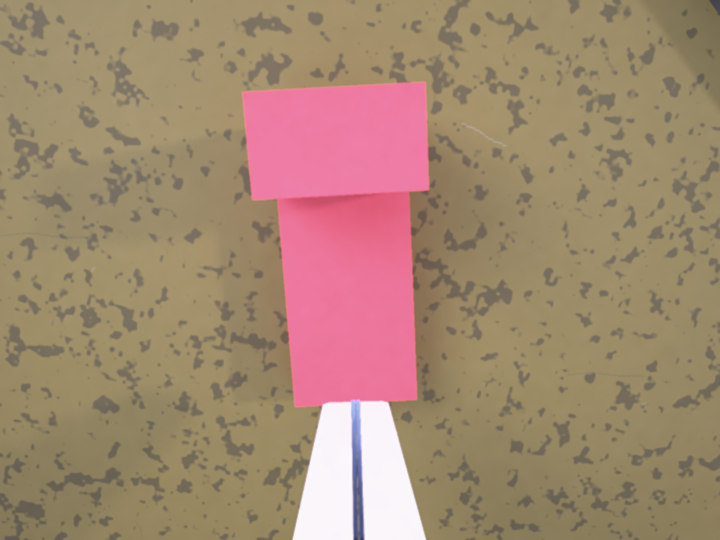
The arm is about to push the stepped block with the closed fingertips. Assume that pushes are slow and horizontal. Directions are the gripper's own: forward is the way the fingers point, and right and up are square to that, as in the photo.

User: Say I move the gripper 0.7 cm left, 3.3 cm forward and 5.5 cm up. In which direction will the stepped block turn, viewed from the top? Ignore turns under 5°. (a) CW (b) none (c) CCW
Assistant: b

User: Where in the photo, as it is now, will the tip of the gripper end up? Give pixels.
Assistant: (322, 158)
